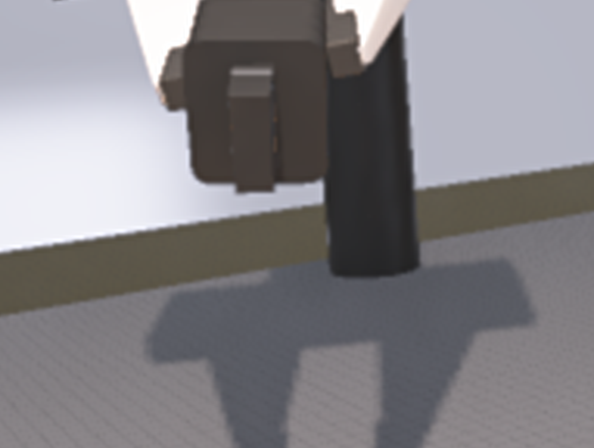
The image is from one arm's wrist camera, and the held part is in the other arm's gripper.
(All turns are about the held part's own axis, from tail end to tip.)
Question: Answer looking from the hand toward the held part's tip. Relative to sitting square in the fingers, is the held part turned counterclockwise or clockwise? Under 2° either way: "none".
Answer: counterclockwise
